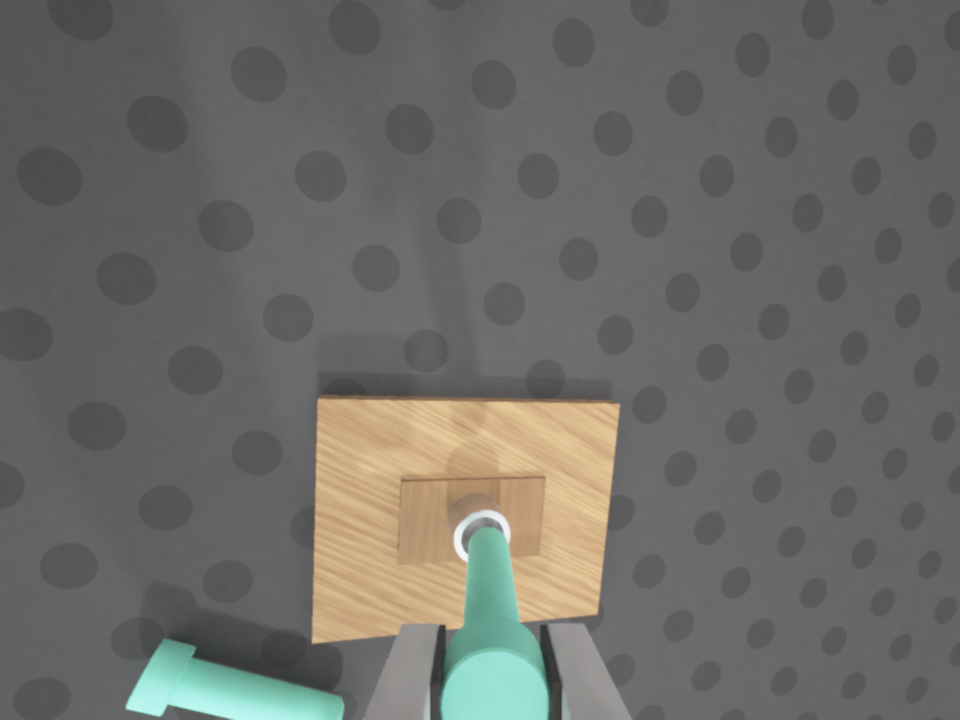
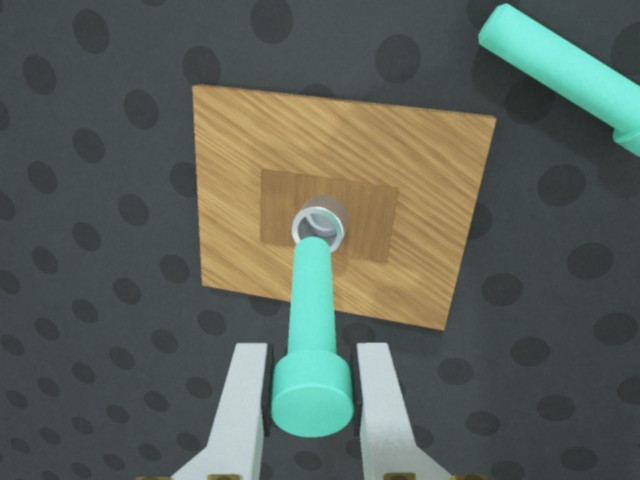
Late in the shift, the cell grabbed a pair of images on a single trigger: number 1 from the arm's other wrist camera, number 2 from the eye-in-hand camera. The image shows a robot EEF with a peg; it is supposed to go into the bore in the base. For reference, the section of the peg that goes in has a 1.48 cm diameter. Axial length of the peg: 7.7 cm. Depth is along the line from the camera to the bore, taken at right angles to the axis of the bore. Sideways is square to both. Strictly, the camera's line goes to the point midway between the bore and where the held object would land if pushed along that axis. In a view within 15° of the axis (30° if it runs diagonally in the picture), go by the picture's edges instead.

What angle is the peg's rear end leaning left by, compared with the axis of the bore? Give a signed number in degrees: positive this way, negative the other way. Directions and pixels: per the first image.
9
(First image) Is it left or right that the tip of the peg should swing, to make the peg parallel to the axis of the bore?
left
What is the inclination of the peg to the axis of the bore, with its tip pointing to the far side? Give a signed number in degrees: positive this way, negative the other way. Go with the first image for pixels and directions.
12
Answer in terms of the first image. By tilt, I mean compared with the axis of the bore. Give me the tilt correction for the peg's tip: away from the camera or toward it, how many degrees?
Toward the camera, 12°
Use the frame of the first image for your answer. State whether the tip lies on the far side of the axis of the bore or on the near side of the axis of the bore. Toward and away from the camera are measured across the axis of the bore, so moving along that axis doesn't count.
near side
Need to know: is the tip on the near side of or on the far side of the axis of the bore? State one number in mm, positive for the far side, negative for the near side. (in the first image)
-3
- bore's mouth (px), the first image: [482, 538]
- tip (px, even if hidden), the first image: [488, 545]
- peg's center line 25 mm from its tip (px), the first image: [489, 577]
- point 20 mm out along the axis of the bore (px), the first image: [495, 567]
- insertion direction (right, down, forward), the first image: [-0.22, -0.13, 0.97]
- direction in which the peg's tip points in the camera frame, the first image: [0.00, 0.00, 1.00]
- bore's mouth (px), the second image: [316, 232]
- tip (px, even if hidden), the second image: [312, 249]
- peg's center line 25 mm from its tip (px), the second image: [312, 287]
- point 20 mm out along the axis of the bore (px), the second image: [305, 252]
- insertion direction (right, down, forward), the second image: [0.21, -0.41, 0.89]
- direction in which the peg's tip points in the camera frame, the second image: [-0.01, -0.54, 0.84]
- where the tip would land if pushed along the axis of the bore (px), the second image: [317, 239]
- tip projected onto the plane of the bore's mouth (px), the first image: [481, 530]
